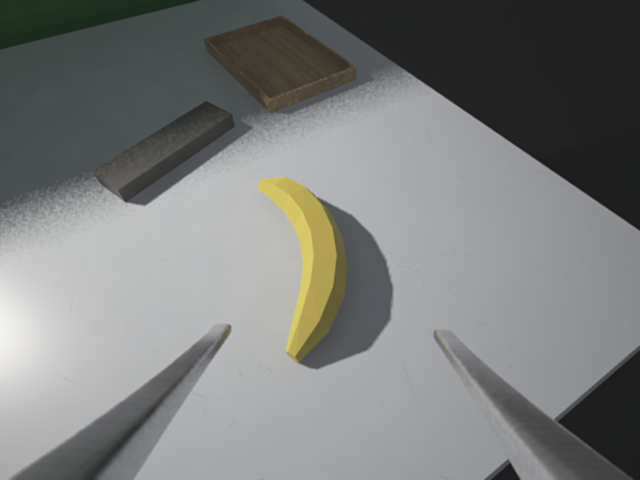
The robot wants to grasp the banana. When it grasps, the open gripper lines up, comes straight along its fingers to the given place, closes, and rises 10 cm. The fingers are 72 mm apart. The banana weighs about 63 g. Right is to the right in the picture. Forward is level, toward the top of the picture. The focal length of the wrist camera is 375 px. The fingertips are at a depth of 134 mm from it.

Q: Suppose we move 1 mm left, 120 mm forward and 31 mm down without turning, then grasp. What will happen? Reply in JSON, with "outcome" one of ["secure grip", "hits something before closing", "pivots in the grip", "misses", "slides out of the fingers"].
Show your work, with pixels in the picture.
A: Open fingertips: (267, 166) and (384, 168)
Their height above the table: 63 mm
Way in: clear.
Between the pads: nothing. They close 51 mm to the side of it.
Answer: {"outcome": "misses"}

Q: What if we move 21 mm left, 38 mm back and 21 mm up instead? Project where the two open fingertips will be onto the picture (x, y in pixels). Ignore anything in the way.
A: (111, 435) and (396, 446)

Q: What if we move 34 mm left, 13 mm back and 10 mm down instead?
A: (139, 373) and (338, 379)

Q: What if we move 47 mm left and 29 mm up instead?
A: (57, 290) and (295, 296)
